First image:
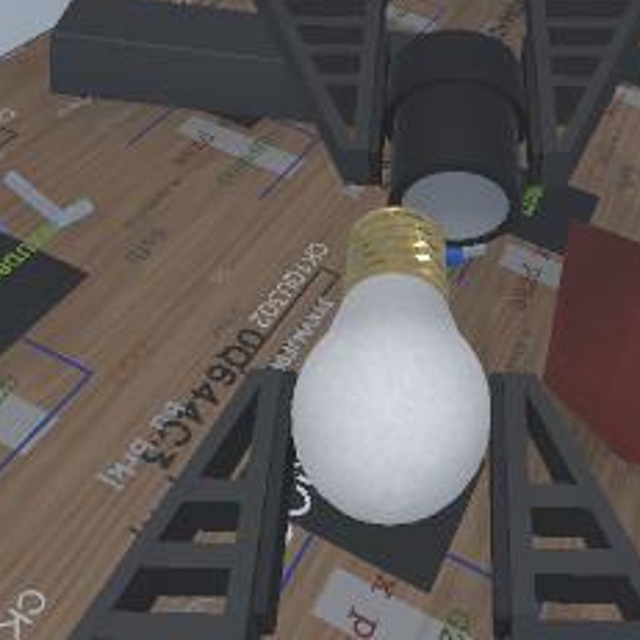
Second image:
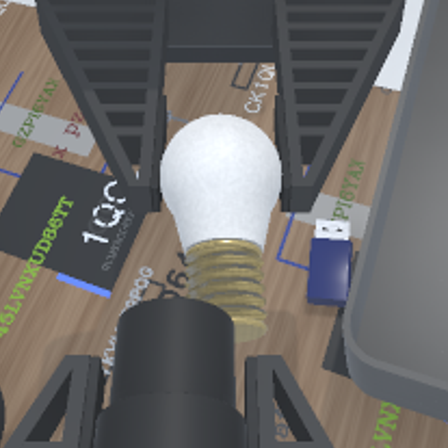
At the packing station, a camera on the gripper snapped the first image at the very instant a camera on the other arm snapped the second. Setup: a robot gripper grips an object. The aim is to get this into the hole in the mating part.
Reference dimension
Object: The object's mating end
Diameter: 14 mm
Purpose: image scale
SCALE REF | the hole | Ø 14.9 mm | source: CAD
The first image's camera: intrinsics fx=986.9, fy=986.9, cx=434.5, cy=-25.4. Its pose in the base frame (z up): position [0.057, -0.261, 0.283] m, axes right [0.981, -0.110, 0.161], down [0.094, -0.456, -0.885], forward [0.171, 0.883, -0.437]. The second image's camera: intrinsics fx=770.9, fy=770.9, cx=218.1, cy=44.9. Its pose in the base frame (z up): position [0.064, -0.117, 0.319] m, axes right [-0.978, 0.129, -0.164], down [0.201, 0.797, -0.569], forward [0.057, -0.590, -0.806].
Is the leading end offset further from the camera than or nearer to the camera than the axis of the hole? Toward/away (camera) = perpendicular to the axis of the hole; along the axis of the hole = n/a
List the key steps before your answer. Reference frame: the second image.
The second image: leading end at (227, 333), hole at (176, 327)
The first image: leading end at (396, 241), hole at (455, 206)
Let g be the gap along the axis, d the offset away from the second image's camera, and s the offset to the right in the second image
s ≈ 8.3 mm
In the second image it looks -0.8 mm out along the axis: 0.88 g - 0.47 d + 0.02 s = -0.8
In the first image it looks 4.9 mm out along the axis: 0.79 g + 0.62 d + 0.01 s = 4.9
Solving: g = 1.8 mm, d = 5.5 mm
So: Further
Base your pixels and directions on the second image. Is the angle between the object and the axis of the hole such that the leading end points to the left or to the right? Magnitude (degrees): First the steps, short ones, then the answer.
Leading end at (227, 333)
30 mm back along its center line: (220, 169)
If it were straight, that would be at (225, 188)
The difference has a component of 6.1 px to the left
At about 5.21 px/mm, that's 6.1 / 5.21 = 1.2 mm
Its tail end leans asin(1.2 / 30) = 2° that way, so its leading end points to the right
So: Right, 2 degrees
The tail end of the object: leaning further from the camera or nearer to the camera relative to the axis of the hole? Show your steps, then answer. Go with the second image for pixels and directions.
Leading end at (227, 333)
30 mm back along its center line: (220, 169)
If it were straight, that would be at (225, 188)
The difference has a component of 21.9 px nearer to the camera
At about 3.26 px/mm, that's 21.9 / 3.26 = 6.7 mm
Its tail end leans asin(6.7 / 30) = 13° that way, so its leading end points further from the camera
So: Nearer
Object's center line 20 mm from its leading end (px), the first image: (393, 351)
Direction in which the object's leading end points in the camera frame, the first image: [-0.01, -0.43, 0.90]
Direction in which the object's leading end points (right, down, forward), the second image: [0.03, 0.82, -0.57]
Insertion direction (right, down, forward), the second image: [0.00, 0.67, -0.74]
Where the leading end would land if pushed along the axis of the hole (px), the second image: (227, 344)
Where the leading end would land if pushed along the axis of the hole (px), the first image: (397, 230)
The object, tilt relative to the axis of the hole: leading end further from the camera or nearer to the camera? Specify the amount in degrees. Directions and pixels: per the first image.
Further, 13 degrees
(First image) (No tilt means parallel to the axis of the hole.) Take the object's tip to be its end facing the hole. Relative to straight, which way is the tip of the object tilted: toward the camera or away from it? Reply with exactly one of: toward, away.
away
